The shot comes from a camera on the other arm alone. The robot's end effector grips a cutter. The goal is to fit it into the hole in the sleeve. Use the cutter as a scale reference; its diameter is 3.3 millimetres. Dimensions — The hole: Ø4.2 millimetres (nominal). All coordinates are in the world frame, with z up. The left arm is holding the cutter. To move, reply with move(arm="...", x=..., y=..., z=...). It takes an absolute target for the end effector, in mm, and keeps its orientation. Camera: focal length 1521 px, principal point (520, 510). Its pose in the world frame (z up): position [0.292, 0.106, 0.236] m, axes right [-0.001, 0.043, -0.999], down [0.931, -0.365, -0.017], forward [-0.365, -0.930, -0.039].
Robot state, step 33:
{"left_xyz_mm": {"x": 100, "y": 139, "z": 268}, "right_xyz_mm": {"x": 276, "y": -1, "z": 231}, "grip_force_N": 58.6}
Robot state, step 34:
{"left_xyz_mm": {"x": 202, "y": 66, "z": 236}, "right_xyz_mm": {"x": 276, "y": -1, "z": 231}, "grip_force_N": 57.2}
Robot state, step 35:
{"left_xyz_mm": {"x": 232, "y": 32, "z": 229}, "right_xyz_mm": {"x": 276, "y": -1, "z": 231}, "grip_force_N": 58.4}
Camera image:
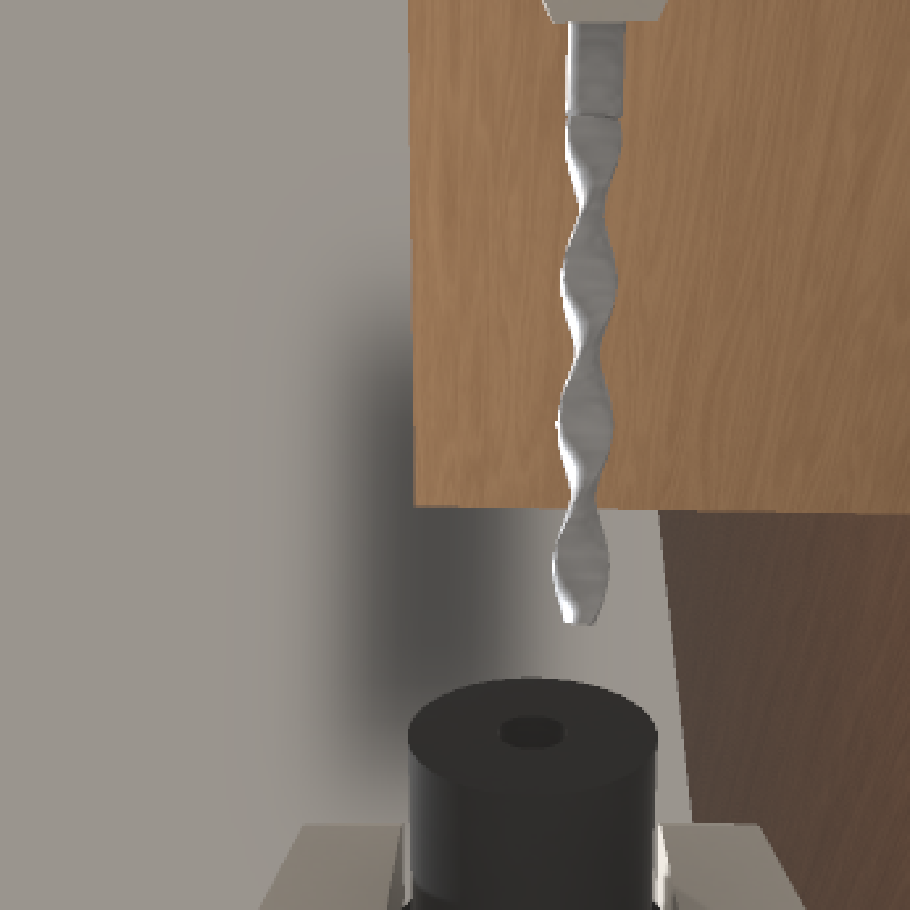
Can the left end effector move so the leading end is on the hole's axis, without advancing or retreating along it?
move(arm="left", x=232, y=32, z=232)
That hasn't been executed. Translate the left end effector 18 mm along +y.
move(arm="left", x=232, y=50, z=229)
